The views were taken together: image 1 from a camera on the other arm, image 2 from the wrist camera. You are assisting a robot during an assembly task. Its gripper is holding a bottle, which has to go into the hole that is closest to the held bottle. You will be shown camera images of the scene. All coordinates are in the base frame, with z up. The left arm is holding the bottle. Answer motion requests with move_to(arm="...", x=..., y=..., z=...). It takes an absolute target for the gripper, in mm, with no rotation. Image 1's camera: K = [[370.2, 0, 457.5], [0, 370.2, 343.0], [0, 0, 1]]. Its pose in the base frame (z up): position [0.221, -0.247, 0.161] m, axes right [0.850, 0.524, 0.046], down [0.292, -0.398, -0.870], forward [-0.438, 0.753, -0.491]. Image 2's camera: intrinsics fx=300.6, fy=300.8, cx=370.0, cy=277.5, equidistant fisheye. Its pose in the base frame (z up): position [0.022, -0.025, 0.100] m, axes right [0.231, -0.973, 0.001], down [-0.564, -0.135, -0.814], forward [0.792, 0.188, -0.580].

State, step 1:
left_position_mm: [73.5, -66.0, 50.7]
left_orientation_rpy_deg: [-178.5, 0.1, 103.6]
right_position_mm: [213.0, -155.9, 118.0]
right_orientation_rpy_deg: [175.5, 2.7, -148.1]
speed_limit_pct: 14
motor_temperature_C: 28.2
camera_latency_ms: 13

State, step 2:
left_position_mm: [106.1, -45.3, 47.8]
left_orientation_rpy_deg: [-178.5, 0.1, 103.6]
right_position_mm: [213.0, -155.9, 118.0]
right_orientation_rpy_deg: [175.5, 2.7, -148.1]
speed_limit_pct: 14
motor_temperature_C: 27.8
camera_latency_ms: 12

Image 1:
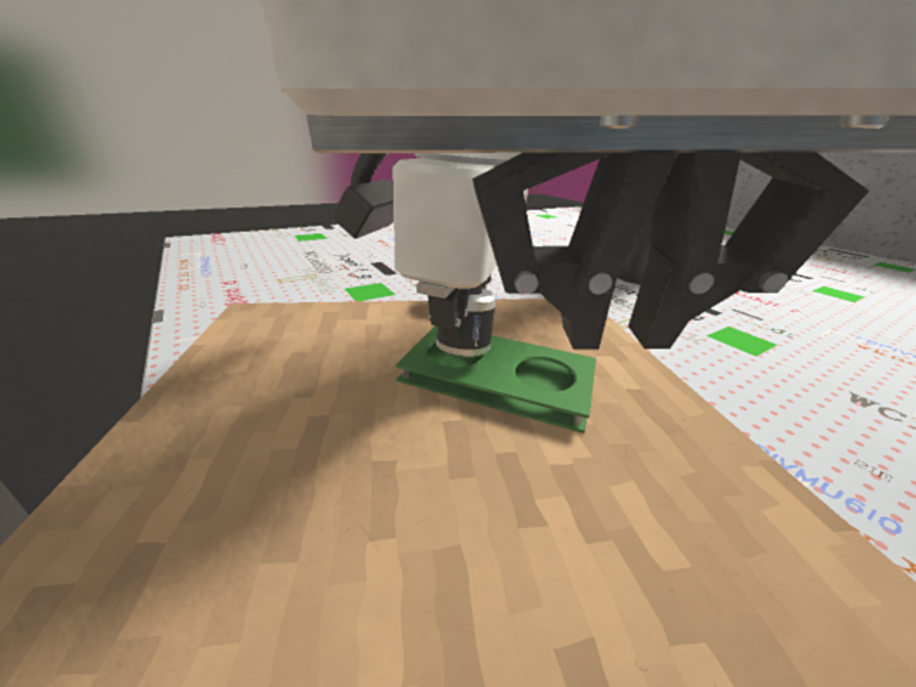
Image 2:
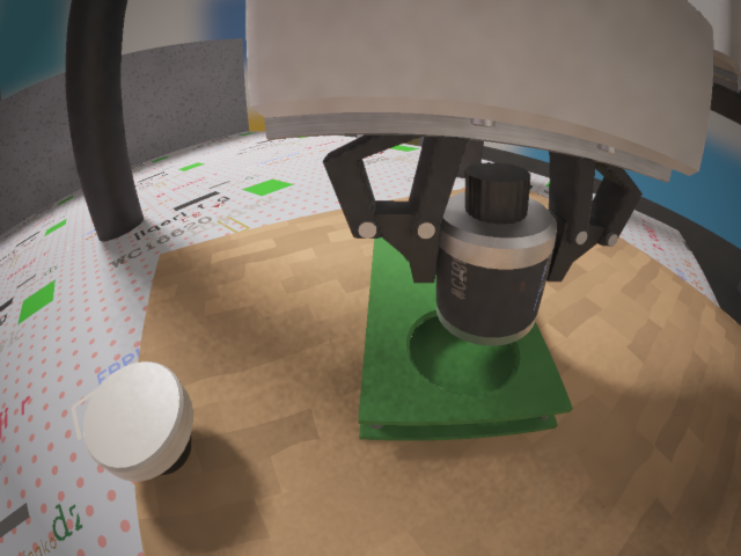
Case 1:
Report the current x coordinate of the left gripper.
106.1 mm

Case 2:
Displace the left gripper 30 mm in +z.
move_to(arm="left", x=106.1, y=-45.3, z=77.8)

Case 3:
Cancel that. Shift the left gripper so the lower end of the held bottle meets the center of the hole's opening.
move_to(arm="left", x=95.9, y=-39.0, z=38.1)

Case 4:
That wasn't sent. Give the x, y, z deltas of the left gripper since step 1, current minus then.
[32.6, 20.7, -2.9]
